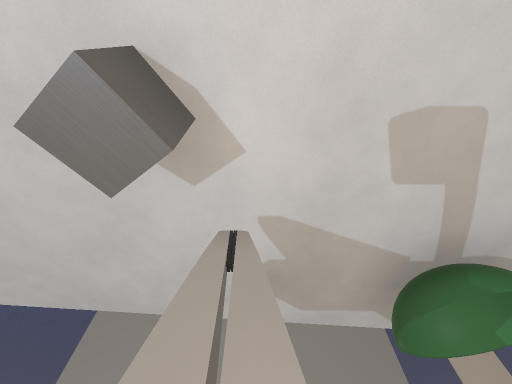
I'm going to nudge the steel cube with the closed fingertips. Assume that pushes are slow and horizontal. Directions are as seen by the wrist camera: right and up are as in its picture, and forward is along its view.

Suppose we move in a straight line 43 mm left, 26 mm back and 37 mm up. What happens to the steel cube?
It slides, and turns clockwise by about 20° (seen from above).

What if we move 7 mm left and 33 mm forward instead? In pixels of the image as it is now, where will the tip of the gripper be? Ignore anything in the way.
(228, 225)

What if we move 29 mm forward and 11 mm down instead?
(238, 242)
